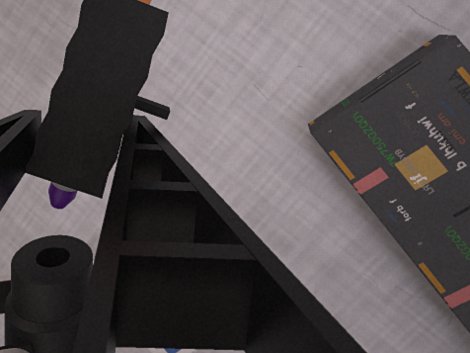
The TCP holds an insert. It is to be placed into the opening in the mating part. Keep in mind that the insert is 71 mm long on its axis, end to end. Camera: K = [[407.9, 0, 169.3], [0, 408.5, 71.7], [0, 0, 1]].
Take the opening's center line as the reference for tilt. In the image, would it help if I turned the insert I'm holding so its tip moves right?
Yes
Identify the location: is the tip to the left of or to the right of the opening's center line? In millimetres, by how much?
0.9 mm right
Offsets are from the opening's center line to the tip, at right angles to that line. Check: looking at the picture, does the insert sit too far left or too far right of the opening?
Too far right
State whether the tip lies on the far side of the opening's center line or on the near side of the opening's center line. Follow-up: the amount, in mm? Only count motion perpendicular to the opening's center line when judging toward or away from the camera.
3.5 mm to the far side
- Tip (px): [57, 205]
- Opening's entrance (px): [53, 256]
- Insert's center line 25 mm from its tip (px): [91, 112]
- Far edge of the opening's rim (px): [53, 246]
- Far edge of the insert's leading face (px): [57, 201]
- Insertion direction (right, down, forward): [-0.06, 0.98, 0.17]
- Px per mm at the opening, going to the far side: 2.5
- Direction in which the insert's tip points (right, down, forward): [-0.36, 0.93, 0.12]
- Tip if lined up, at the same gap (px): [53, 212]
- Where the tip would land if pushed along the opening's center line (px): [57, 247]
